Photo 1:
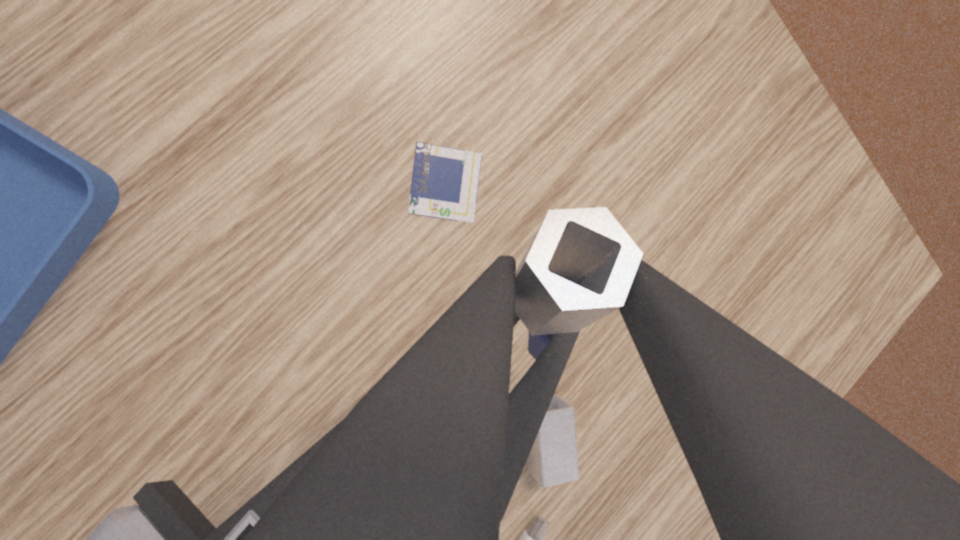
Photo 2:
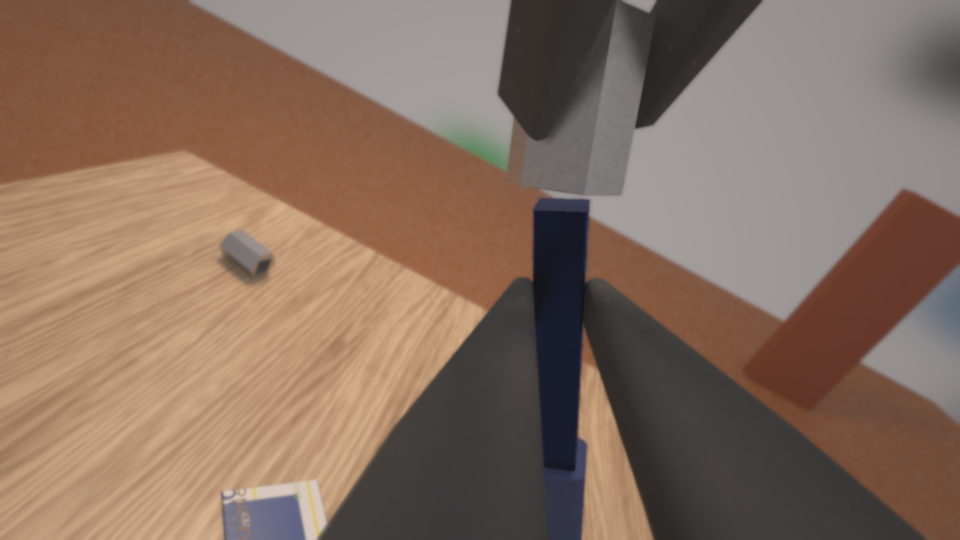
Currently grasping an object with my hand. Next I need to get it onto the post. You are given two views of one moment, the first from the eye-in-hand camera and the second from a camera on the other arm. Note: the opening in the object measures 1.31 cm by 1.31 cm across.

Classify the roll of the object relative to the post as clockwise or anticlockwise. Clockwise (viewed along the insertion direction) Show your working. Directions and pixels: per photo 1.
Across its leading end, its midline runs from [513, 277] to [585, 311]
Matched to the post, that would run from [523, 264] to [576, 324]
So it's rolled about 24° anticlockwise
Answer: Anticlockwise

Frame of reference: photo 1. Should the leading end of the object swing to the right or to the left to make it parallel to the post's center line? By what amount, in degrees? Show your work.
Leading end at [549, 294]
30 mm back along its center line: [578, 263]
If it were straight, that would be at [555, 263]
The difference has a component of 23.2 px to the right
At about 4.5 px/mm, that's 23.2 / 4.5 = 5.2 mm
Its rear end leans asin(5.2 / 30) = 10° that way, so its leading end points to the left
Answer: Right, 10°

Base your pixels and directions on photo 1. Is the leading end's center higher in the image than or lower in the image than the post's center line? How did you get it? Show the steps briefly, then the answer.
Leading end at [549, 294], post at [568, 279]
Gap along the axis ≈ 6.0 mm
Pushed straight on, it lands at [548, 299]
Its miss has a component of 19.7 px toward the bottom of the picture
Scale that way ≈ 3.29 px/mm
Offset = 19.7 / 3.29 = 6.0 mm
Answer: Lower
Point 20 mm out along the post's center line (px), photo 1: [575, 258]
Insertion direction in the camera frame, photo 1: [0.09, 0.28, 0.96]
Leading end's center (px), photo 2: [561, 187]
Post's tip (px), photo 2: [562, 204]
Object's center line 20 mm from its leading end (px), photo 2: [576, 91]
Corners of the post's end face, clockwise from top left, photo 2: [539, 197], [590, 198], [588, 211], [532, 210]
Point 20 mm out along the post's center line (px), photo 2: [565, 117]
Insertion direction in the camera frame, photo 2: [0.03, 0.93, 0.37]
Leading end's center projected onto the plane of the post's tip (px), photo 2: [561, 213]
